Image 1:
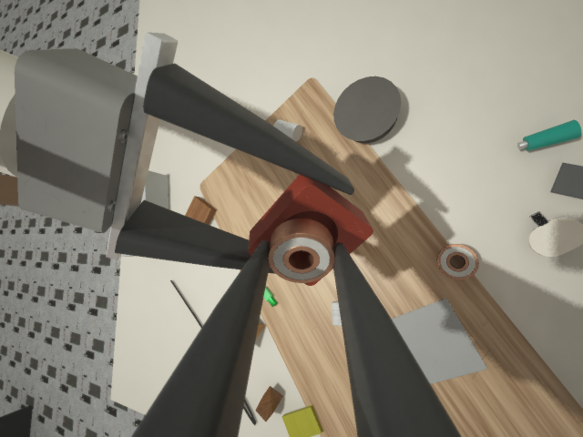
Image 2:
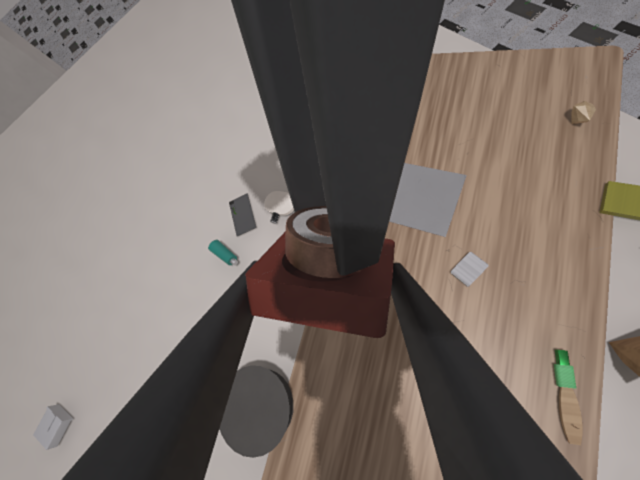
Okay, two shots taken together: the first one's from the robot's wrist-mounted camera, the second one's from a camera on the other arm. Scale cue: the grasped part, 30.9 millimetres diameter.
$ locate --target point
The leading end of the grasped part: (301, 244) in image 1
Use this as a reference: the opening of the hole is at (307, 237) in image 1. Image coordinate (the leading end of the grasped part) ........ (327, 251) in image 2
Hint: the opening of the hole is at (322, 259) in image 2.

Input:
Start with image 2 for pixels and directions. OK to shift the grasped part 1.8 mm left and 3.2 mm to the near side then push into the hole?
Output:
Not yet. That move goes the wrong way. Tilt the grasped part's tail end 4° left and 6° to the far side, pivoting on its leading end. Move the grasped part 1.8 mm left and 3.2 mm to the far side. Then push it straight in.
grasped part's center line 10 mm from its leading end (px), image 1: (301, 258)
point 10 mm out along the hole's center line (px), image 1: (310, 250)
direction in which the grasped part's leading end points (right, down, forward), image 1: [0.04, -0.56, 0.82]
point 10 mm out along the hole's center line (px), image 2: (322, 235)
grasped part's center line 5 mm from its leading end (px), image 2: (328, 240)
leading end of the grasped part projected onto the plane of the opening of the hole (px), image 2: (327, 263)
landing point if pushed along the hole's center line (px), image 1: (300, 238)

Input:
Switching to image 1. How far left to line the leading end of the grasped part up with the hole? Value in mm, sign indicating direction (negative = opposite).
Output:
-3.7

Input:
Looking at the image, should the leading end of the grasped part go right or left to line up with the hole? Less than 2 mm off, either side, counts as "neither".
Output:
right
